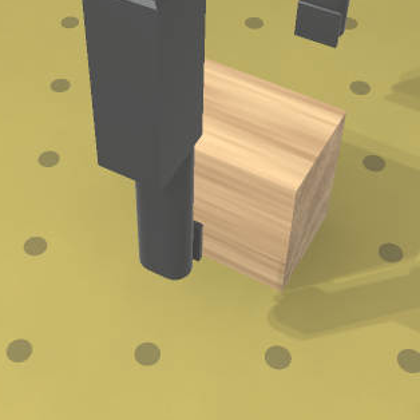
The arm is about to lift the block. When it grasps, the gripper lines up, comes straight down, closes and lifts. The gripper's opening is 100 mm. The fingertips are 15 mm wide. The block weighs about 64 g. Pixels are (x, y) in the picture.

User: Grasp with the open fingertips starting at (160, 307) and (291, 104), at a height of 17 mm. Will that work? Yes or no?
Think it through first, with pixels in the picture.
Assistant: Way in: clear.
The fingers overlap it by 35 mm from their tips.
Width at the pads: 37 mm
Once gripped, the pads press on it head-on.
Weight: about 64 g
Center of mass: (238, 172), 1 mm horizontally from the middle of where it's gripped
The pads can hold that.
Answer: Yes
